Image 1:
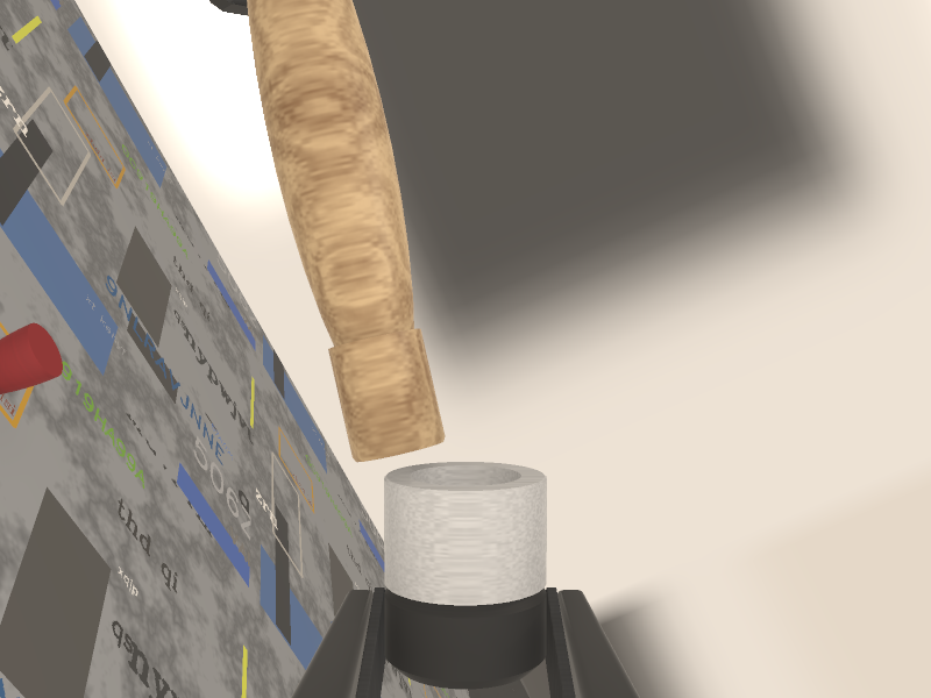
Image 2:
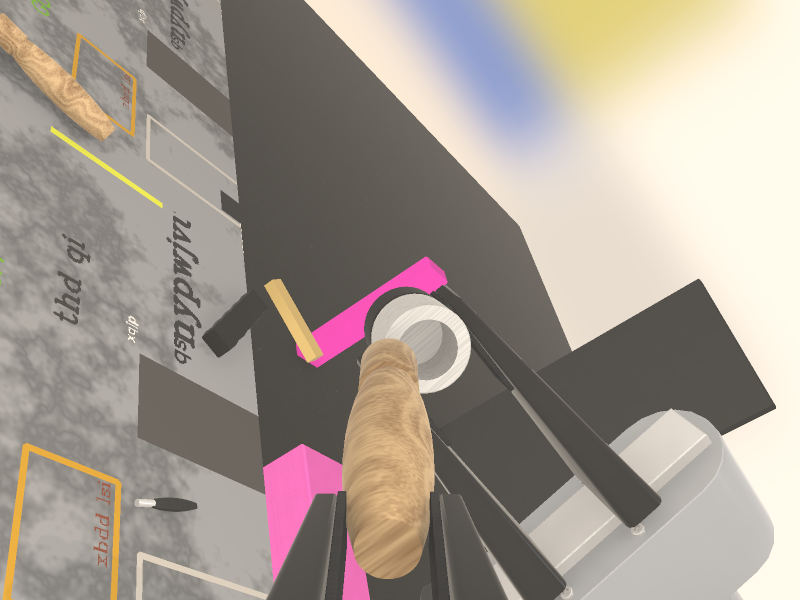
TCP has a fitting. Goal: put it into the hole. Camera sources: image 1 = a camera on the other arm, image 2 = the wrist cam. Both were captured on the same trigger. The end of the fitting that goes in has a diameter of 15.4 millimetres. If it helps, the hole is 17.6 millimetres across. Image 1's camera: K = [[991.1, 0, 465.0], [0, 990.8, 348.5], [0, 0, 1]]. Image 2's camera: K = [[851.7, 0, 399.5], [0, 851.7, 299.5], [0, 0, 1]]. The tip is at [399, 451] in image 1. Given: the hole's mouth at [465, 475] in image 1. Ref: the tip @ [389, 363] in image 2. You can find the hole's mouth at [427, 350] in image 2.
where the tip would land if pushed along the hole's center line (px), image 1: [400, 468]

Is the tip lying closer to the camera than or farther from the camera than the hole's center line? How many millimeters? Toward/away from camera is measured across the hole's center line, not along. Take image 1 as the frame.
5.9 mm farther

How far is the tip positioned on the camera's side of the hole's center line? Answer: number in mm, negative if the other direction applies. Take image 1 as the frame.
-5.9
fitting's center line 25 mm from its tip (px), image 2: [388, 400]
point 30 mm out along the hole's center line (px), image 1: [465, 283]

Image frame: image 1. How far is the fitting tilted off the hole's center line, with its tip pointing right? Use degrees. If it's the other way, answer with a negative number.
13

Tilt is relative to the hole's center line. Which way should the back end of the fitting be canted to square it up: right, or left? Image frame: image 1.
It should be canted right.
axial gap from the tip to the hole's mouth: 2.9 mm
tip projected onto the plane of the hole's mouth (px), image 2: [386, 361]

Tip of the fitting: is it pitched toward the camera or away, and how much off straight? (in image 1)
Toward, 5°

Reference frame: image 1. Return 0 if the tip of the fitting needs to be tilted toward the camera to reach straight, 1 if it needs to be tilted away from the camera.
1
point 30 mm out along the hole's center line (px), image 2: [459, 381]

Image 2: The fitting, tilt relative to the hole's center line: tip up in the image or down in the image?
up

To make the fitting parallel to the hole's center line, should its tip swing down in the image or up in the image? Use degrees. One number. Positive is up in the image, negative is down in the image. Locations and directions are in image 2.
-5
